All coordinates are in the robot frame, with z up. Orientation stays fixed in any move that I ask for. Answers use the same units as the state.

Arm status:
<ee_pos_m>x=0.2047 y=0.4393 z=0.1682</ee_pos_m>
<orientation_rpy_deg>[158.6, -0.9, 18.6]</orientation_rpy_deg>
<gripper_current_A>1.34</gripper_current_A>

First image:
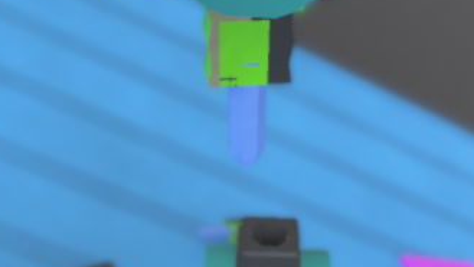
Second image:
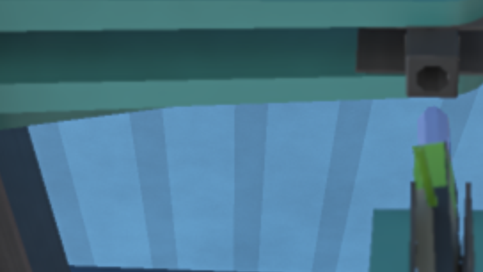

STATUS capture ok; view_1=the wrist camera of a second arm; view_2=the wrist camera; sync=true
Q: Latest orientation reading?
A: [158.6, -0.9, 18.6]
